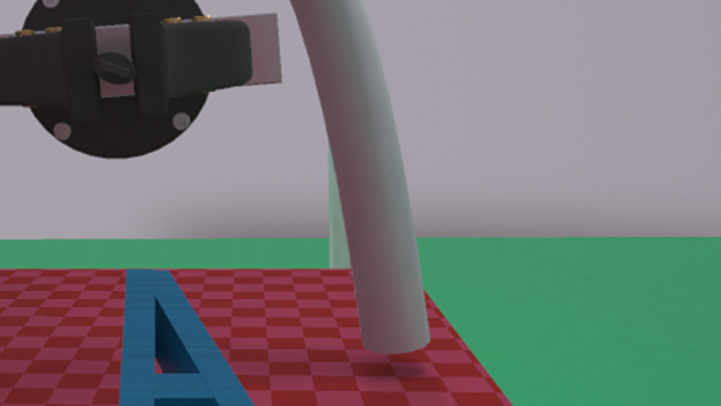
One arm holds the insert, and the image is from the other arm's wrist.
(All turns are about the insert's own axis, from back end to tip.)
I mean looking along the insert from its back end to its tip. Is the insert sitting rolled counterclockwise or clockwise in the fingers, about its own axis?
counterclockwise

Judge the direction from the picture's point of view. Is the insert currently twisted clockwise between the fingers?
yes

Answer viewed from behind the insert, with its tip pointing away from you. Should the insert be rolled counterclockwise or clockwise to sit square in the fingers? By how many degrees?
clockwise, 25 deg
